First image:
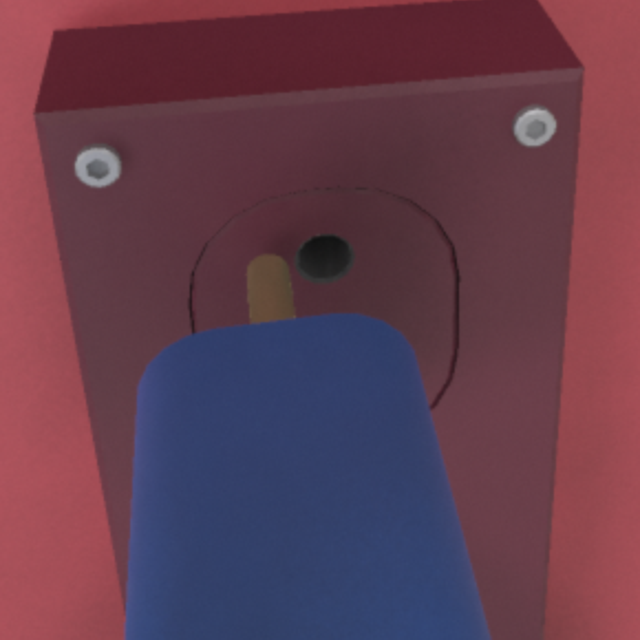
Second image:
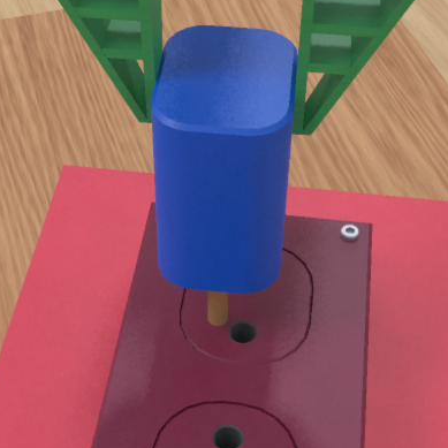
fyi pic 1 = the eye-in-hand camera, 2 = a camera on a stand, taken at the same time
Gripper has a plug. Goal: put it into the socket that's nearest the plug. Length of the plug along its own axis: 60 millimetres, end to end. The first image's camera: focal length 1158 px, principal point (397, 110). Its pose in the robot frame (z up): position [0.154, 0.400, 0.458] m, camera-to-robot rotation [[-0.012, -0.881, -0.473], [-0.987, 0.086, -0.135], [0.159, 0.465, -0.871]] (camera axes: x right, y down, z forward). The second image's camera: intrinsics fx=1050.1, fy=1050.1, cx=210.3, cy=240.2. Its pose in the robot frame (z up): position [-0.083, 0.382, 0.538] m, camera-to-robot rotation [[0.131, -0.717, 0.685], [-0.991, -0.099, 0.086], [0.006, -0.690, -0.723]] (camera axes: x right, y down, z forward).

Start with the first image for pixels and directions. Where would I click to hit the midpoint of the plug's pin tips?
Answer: (275, 340)

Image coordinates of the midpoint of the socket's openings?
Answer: (328, 329)

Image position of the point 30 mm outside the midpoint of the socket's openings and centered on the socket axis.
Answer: (364, 544)

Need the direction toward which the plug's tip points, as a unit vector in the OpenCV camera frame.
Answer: [-0.16, -0.47, 0.87]

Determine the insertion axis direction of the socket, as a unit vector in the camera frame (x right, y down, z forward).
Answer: [-0.16, -0.47, 0.87]

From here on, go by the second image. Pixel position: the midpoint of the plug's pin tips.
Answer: (222, 287)

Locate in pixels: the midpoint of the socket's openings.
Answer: (247, 299)

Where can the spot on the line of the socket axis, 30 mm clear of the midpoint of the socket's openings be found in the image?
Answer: (251, 205)

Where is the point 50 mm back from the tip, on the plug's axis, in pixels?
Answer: (225, 116)

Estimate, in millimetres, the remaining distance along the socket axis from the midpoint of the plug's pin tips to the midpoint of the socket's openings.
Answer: 2.1 mm

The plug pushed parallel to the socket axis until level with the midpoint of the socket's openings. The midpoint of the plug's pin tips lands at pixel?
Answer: (221, 293)

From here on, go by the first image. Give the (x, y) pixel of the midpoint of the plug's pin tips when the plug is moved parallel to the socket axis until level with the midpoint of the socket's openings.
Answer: (273, 328)

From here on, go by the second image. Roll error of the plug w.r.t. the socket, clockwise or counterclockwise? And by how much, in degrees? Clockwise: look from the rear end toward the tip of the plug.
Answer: Counterclockwise, 1°

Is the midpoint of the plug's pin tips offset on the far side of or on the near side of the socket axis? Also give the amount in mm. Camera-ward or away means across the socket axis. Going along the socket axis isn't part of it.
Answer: Far side, 1.5 mm

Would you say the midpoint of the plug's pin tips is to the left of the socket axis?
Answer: Yes

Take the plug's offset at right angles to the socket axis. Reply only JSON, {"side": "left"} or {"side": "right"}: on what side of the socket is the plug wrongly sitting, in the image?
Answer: {"side": "left"}
